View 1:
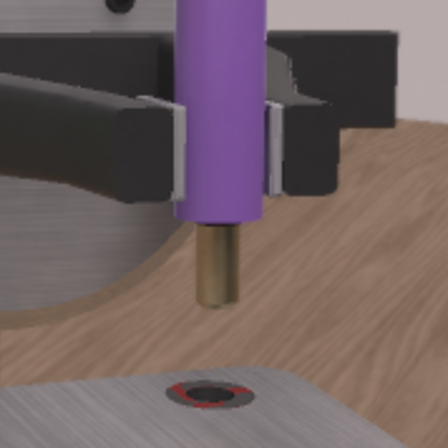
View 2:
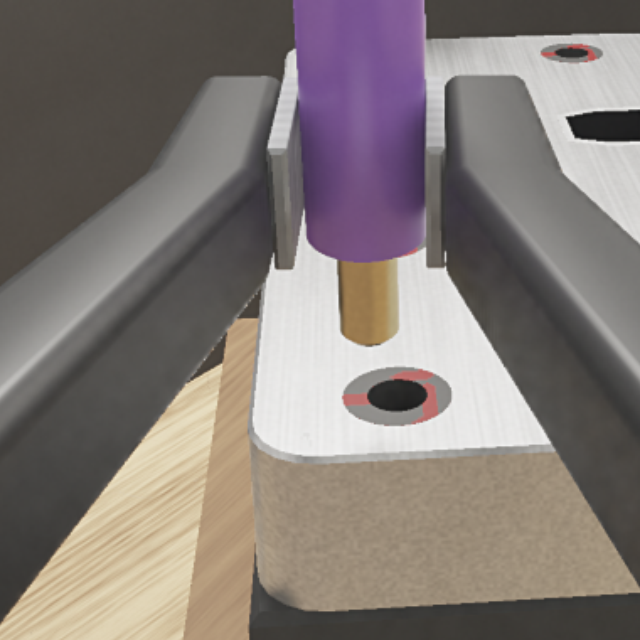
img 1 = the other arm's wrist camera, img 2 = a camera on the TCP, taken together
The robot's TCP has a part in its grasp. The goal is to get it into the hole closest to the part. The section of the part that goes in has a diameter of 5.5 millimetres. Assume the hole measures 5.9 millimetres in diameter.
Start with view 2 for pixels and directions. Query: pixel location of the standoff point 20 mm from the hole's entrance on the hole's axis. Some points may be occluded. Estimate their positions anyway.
(392, 208)

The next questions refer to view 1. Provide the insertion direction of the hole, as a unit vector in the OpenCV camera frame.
[-0.05, 0.96, 0.29]

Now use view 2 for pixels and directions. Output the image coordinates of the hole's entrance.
(397, 395)

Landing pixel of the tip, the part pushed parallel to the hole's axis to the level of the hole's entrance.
(372, 423)

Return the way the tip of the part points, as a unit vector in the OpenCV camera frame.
[0.00, 0.90, 0.44]

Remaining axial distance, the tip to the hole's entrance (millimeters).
10 mm

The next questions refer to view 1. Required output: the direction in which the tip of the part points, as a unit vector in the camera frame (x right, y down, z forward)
[-0.02, 0.98, 0.21]

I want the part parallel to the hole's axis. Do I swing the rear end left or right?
Right

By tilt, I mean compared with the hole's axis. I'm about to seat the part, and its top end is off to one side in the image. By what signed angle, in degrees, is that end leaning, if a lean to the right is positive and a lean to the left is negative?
-2°

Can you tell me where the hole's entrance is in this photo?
(210, 394)

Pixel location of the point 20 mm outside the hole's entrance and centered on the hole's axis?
(218, 232)

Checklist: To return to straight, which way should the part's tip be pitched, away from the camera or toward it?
The tip should be pitched 5° away from the camera.

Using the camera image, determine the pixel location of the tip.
(217, 306)

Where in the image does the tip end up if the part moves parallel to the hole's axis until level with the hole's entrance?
(213, 381)

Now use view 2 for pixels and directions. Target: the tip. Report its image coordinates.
(369, 334)

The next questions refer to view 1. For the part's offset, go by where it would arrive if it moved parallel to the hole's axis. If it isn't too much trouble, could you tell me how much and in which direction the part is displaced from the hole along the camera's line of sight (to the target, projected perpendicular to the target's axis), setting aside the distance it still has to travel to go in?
5 mm away from the camera

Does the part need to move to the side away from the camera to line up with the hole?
No

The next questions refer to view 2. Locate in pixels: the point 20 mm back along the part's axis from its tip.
(363, 139)

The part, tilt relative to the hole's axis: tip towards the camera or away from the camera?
Away

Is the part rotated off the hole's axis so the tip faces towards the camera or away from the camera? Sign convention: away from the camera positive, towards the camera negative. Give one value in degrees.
5
